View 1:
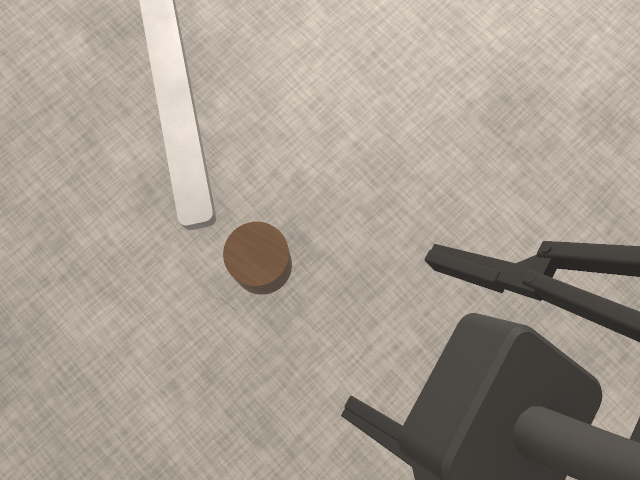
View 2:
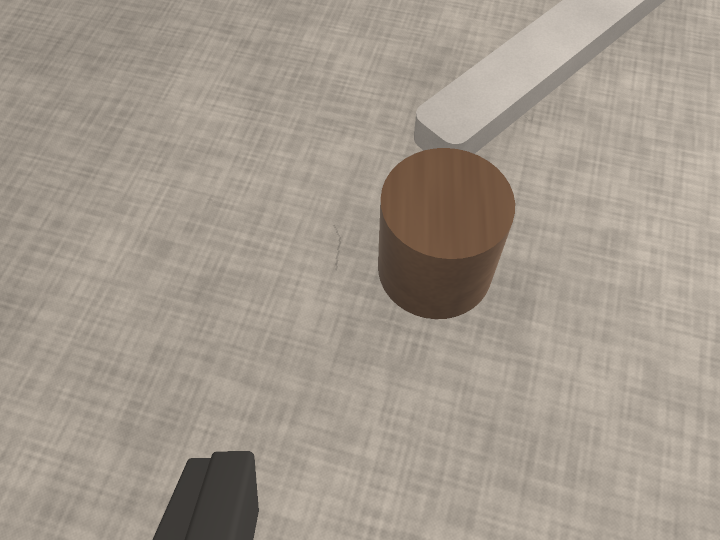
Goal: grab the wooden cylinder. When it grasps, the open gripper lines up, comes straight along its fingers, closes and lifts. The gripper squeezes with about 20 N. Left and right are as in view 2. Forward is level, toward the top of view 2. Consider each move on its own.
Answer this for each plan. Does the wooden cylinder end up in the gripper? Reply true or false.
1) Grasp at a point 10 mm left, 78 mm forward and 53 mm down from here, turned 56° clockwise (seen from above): false
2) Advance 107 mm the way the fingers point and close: true
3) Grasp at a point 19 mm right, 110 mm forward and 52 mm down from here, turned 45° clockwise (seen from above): false
